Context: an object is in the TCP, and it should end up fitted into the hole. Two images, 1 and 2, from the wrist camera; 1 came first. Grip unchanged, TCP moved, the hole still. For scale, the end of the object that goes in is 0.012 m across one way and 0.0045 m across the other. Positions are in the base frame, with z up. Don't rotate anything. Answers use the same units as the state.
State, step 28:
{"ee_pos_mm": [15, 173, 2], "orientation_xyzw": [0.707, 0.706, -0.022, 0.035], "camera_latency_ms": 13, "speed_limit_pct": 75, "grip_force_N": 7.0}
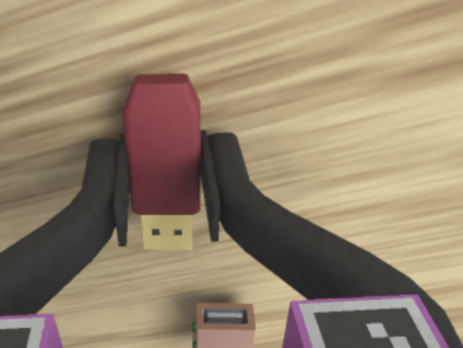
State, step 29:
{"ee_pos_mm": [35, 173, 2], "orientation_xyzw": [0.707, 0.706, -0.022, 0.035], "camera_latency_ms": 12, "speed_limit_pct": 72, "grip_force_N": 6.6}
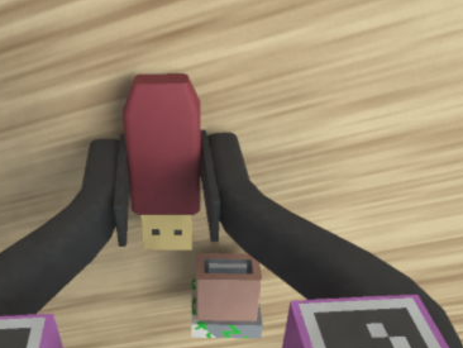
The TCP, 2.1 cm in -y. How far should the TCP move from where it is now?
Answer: [0, -21, 0]
